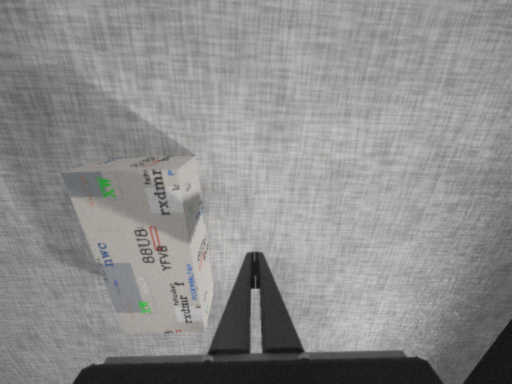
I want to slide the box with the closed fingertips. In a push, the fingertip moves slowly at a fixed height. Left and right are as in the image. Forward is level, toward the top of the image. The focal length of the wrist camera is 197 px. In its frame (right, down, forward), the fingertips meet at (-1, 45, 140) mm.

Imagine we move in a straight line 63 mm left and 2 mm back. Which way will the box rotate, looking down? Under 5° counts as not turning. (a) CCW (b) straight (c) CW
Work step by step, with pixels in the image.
The push goes from (254, 255) to (166, 258).
In the image, it goes mostly left.
The center of mass is at (159, 248). Projected to the push's height, it's at (152, 258).
The push's line passes through the center of mass.
Pushing left, through the center of mass, slides it with almost no turn.
Answer: b

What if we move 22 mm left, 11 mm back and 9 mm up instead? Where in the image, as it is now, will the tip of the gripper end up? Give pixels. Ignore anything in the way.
(223, 277)
